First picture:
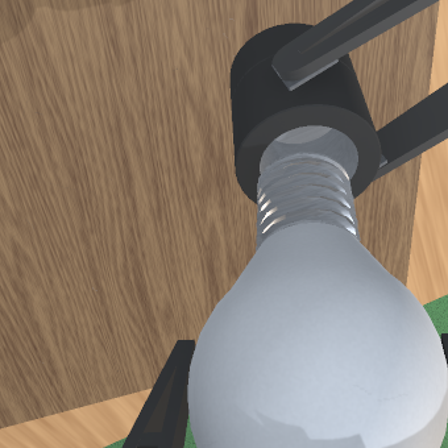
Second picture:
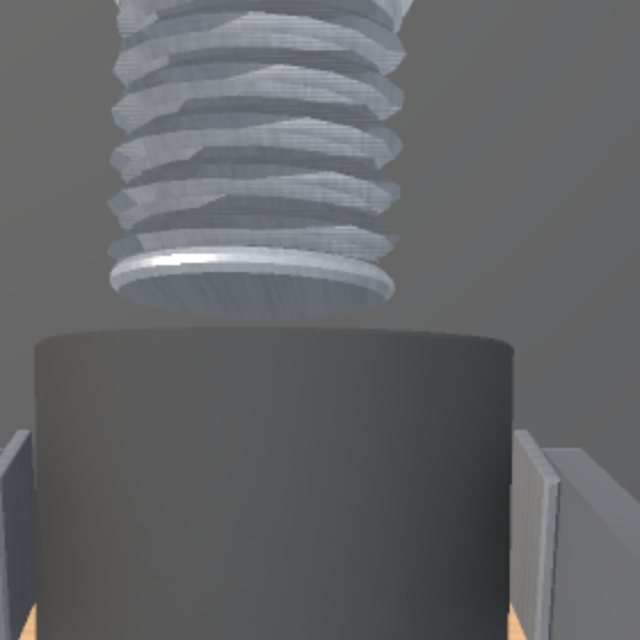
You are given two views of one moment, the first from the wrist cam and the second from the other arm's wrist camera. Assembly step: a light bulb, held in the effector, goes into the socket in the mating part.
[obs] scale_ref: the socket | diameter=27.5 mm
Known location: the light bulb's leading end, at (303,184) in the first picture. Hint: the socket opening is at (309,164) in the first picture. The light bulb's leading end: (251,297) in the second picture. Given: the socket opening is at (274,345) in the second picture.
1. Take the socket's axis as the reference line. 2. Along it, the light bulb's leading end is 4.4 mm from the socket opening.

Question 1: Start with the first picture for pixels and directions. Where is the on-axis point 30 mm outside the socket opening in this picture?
(326,248)

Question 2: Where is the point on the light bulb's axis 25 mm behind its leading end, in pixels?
(309,256)

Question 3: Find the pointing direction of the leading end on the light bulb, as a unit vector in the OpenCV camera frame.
[-0.08, -0.61, 0.79]

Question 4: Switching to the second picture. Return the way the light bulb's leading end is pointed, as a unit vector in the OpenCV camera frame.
[-0.03, 1.00, 0.00]

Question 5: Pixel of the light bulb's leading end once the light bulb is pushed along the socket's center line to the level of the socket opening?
(251,347)

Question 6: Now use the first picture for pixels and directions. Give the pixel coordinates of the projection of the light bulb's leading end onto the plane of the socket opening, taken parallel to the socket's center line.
(301,174)

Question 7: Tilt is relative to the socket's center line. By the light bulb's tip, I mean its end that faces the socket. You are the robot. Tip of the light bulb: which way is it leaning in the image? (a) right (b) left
a

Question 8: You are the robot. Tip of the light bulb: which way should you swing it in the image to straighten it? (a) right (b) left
b

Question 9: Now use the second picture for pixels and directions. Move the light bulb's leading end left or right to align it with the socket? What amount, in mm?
2.0 mm right
